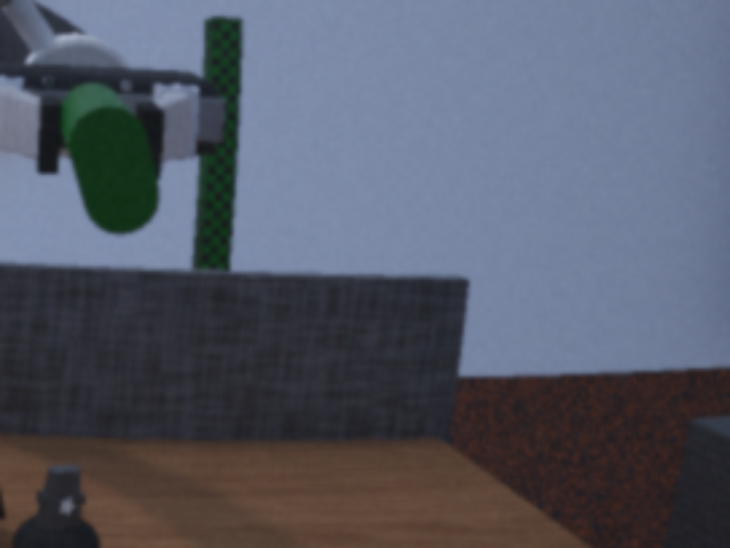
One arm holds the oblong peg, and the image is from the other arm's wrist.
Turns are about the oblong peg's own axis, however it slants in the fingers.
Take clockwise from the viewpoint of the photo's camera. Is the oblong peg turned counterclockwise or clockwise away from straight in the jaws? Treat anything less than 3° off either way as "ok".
counterclockwise
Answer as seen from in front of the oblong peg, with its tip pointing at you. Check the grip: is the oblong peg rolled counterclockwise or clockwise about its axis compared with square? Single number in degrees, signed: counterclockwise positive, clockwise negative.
18
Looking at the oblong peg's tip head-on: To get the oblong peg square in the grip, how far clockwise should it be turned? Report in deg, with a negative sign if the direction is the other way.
18
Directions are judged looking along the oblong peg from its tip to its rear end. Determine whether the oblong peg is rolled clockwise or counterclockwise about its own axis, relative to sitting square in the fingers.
counterclockwise
